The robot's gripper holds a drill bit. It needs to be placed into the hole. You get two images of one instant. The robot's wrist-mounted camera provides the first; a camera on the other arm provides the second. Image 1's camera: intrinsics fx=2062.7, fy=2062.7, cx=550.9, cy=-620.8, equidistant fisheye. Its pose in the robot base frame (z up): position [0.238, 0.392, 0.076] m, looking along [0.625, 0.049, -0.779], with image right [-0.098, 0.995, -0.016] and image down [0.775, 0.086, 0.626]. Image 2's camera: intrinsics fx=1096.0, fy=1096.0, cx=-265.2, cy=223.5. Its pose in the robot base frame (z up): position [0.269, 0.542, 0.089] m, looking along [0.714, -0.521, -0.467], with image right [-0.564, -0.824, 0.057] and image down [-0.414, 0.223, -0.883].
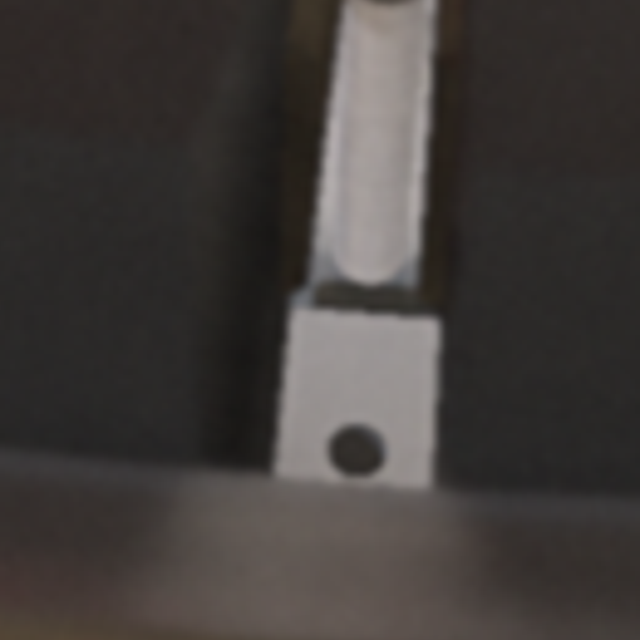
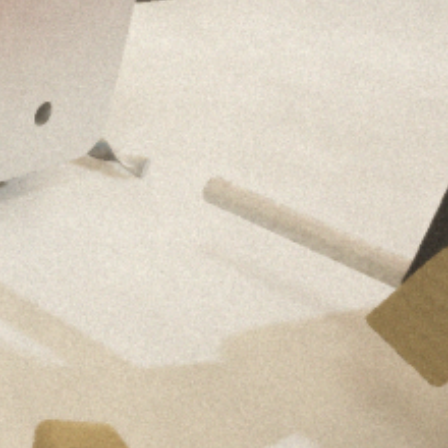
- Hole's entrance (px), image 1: (357, 450)
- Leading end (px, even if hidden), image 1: (369, 254)
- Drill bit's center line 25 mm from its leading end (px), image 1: (384, 34)
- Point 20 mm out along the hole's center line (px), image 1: (363, 343)
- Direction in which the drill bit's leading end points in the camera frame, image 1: [-0.10, 0.77, 0.62]
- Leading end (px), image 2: (209, 187)
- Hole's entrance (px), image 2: (43, 113)
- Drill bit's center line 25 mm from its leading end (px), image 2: (366, 258)
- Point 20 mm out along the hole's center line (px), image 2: (136, 155)
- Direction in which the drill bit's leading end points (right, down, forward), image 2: [-0.56, -0.41, 0.72]
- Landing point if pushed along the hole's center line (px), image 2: (43, 113)
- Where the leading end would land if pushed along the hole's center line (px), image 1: (357, 452)

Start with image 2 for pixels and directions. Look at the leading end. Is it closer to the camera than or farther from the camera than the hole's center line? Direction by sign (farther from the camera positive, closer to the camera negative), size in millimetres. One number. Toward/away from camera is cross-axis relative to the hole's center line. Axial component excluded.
-0.1

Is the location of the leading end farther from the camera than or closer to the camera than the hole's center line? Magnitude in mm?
Closer, 0.1 mm

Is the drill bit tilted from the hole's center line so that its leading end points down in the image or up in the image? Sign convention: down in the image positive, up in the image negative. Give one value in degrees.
0
